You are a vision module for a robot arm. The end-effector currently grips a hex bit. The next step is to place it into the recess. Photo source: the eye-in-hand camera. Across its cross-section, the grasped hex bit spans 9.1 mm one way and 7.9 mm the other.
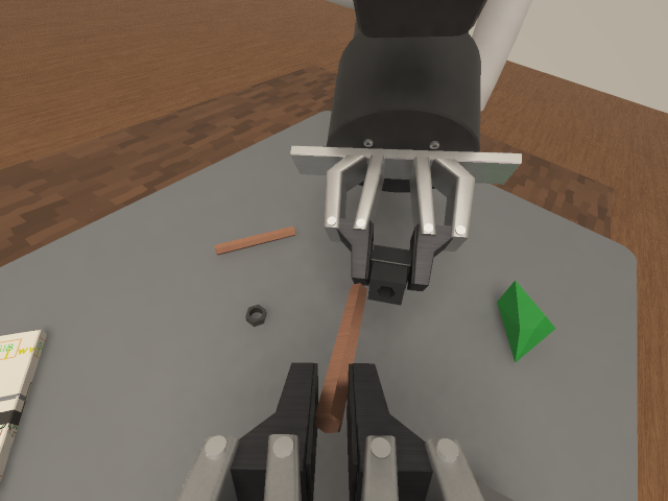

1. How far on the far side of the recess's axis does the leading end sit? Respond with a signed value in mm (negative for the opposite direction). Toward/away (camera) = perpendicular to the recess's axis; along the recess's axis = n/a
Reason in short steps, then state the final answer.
Leading end at (358, 290), recess at (386, 292)
Gap along the axis ≈ 6.1 mm
Pushed straight in, it lands at (360, 281)
Its miss has a component of 5.9 px towards the camera
Scale that way ≈ 1.35 px/mm
Offset = 5.9 / 1.35 = 4.4 mm
Answer: -4.4
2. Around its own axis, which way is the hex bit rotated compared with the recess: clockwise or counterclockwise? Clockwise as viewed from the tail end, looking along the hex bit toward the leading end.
counterclockwise
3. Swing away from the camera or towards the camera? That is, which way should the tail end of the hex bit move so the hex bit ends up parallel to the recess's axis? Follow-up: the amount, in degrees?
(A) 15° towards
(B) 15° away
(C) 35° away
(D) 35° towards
B
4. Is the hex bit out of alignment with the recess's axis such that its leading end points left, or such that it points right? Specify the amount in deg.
left, 1°
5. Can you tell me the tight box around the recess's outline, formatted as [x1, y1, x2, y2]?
[377, 286, 395, 298]
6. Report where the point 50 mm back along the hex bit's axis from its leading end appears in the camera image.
(339, 372)
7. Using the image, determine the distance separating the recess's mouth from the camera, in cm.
15.7 cm
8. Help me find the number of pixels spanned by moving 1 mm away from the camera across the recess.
1.3
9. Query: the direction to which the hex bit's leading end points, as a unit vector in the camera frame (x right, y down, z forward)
[0.19, -0.45, 0.87]
